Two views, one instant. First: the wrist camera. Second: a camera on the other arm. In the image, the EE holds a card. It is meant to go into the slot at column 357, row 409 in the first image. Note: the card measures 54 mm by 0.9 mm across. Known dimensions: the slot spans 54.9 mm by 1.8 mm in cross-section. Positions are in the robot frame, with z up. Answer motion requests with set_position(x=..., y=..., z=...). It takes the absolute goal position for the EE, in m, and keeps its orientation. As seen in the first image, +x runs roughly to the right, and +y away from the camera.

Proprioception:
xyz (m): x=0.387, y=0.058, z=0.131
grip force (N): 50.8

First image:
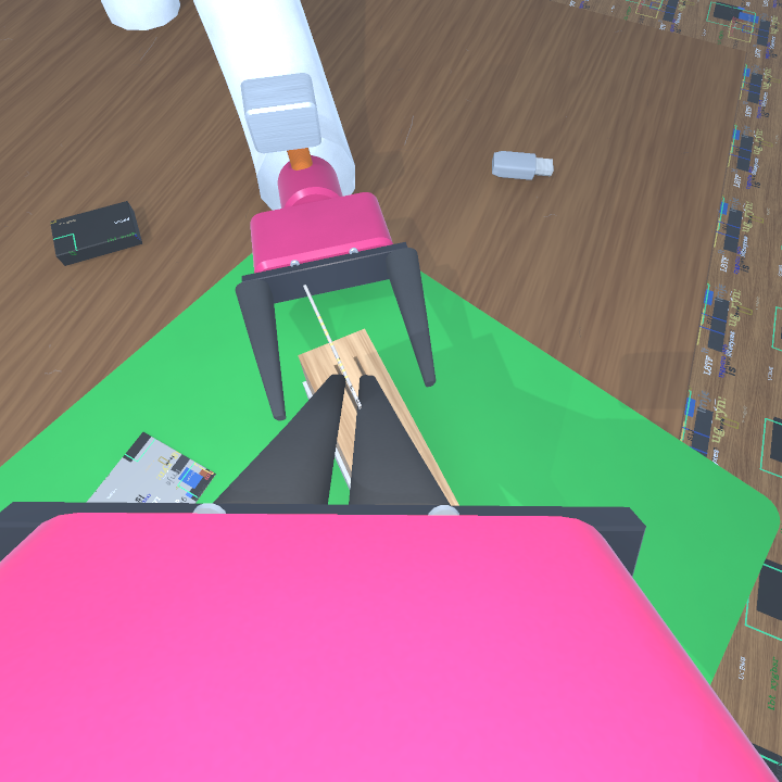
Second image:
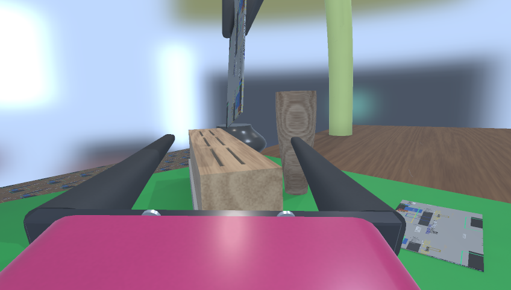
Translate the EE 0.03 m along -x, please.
set_position(x=0.357, y=0.058, z=0.131)
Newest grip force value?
50.8 N
